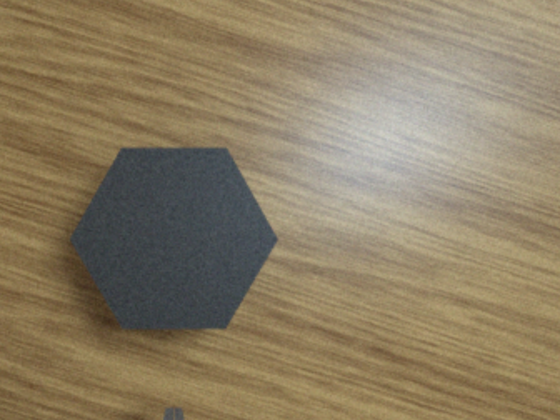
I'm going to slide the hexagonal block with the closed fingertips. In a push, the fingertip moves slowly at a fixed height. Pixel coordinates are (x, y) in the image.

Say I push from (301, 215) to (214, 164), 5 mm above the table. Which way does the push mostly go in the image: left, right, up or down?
left

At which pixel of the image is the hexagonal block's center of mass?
(174, 240)

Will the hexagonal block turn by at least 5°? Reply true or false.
true
